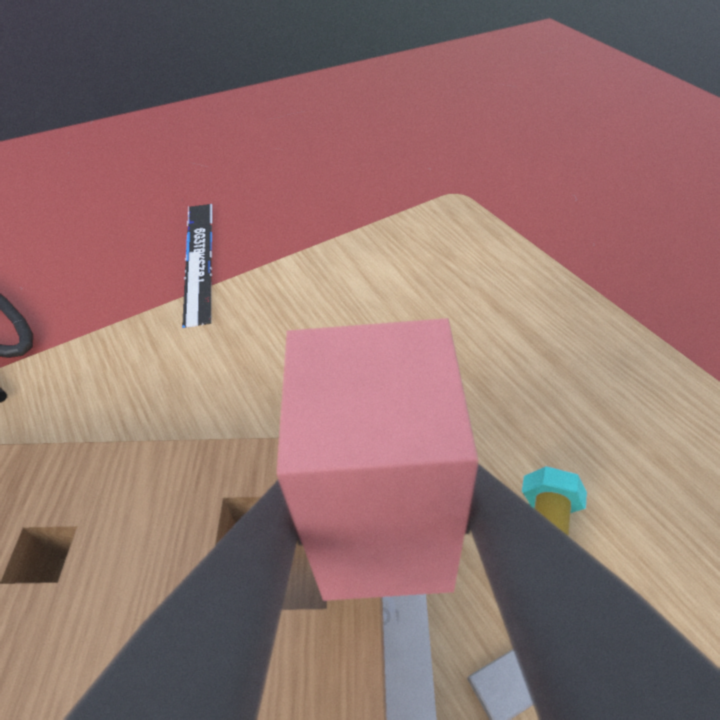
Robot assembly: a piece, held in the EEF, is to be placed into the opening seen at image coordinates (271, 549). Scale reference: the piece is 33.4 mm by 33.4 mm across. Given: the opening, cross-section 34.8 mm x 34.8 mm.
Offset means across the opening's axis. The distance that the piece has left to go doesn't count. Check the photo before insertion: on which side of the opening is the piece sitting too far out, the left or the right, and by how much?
The right, 32.6 mm

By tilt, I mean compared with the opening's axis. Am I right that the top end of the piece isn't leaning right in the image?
Yes

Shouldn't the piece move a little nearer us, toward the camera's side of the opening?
No

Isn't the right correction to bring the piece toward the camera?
No

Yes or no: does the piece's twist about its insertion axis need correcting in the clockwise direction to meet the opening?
Yes

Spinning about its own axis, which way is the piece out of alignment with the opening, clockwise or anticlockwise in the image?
It's out anticlockwise.
